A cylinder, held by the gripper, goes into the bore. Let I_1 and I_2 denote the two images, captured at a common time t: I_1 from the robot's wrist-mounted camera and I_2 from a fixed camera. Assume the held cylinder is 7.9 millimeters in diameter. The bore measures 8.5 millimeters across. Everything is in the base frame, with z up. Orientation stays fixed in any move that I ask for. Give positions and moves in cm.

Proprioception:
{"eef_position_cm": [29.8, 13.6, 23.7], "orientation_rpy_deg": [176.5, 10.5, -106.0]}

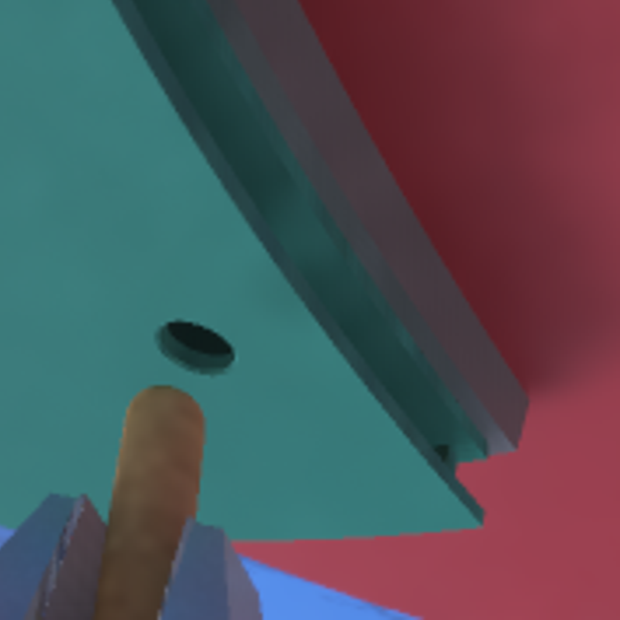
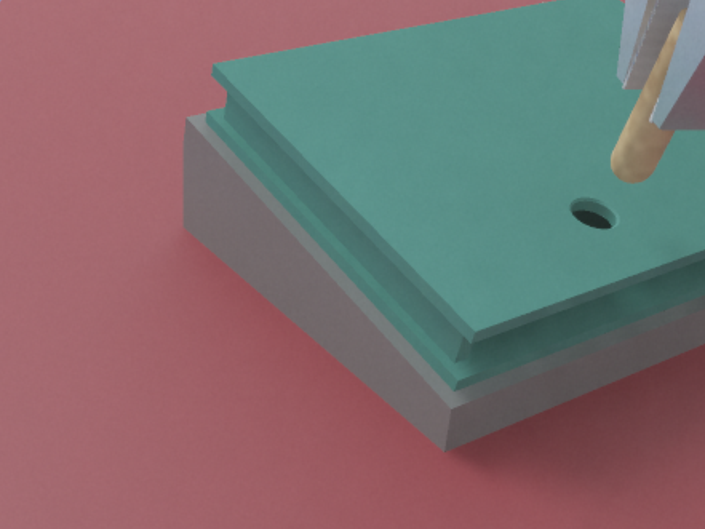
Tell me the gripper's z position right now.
23.7
